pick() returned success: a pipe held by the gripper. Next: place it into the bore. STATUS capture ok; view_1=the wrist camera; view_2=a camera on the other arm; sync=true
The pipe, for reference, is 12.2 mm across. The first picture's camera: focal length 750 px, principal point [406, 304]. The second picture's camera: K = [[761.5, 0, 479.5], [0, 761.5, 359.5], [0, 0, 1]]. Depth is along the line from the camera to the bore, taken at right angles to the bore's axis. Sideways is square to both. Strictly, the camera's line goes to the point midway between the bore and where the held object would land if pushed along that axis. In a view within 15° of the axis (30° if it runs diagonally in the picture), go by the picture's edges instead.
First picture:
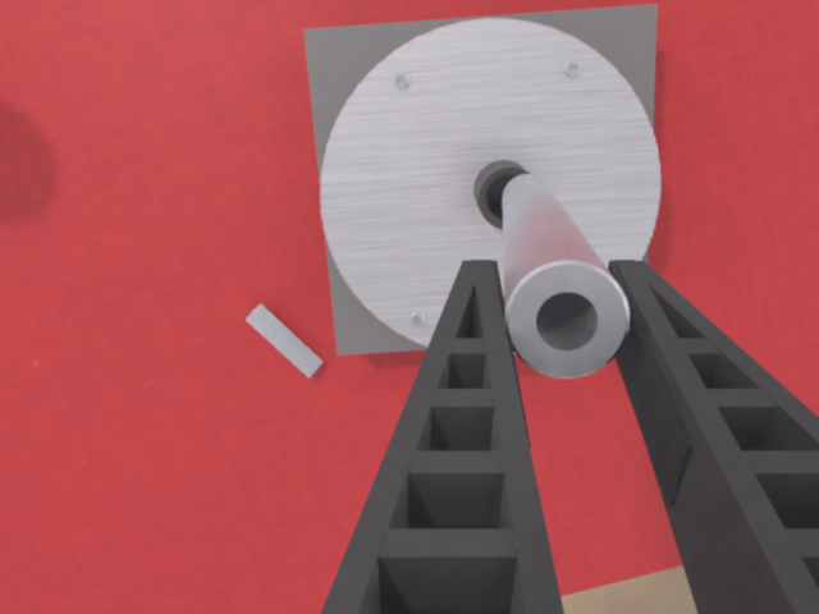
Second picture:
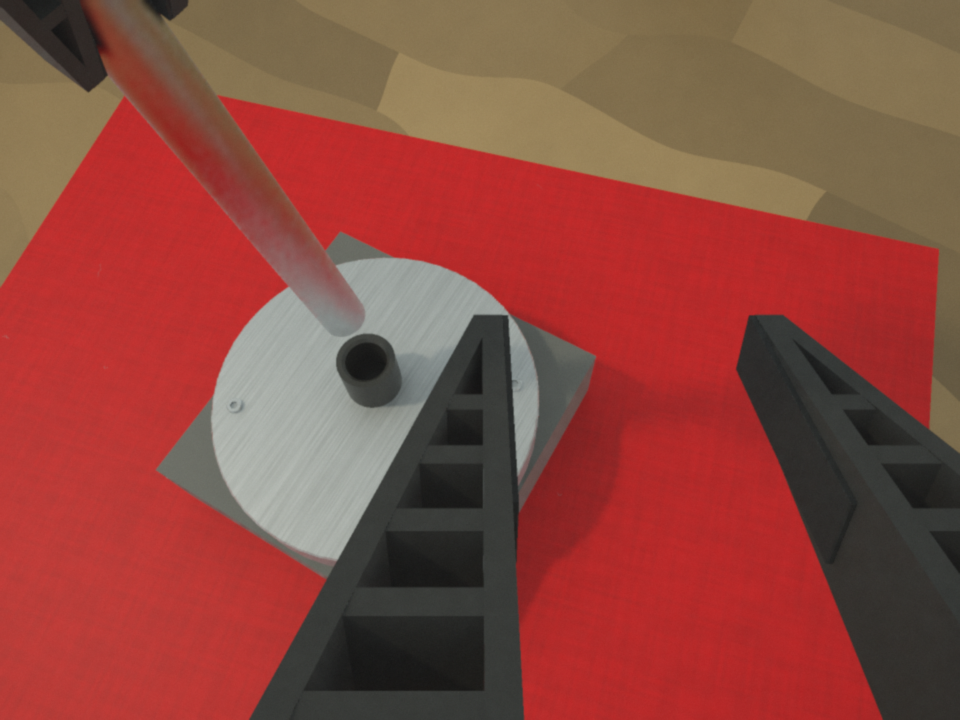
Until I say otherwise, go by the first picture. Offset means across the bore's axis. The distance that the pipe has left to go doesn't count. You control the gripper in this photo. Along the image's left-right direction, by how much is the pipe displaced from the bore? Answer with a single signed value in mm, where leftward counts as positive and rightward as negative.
-1.3 mm

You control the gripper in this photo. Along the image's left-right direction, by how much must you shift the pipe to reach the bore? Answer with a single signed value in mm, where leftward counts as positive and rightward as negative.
+1.3 mm

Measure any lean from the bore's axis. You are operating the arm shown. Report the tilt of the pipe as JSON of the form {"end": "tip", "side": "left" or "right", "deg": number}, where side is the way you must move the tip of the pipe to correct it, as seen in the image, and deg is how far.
{"end": "tip", "side": "left", "deg": 7}

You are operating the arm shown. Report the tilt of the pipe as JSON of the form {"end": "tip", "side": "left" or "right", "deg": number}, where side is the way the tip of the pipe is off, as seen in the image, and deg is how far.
{"end": "tip", "side": "right", "deg": 7}

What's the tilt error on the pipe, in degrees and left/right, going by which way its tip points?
7° right

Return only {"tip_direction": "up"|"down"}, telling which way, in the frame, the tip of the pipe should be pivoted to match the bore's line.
{"tip_direction": "up"}

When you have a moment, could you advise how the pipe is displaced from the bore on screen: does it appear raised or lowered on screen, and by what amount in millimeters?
Raised, 4.0 mm
